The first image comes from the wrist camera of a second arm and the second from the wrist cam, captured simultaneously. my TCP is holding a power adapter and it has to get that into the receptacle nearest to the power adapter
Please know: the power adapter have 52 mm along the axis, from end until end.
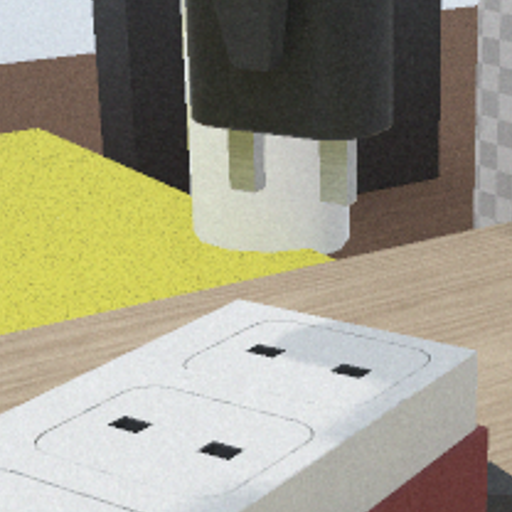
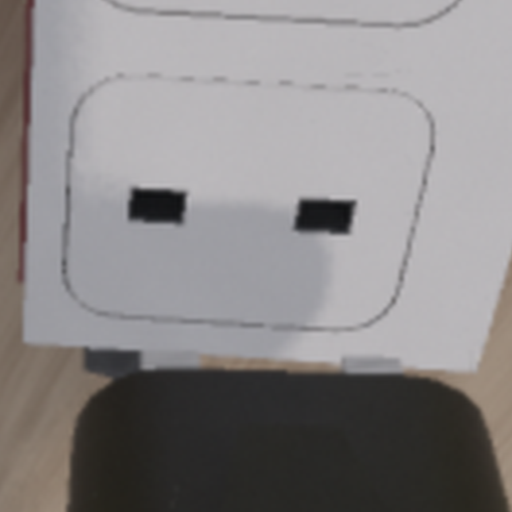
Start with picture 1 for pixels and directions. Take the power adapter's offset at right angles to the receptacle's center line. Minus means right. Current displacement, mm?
2 mm
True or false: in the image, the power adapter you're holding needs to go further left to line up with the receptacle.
False
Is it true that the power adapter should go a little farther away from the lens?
Yes
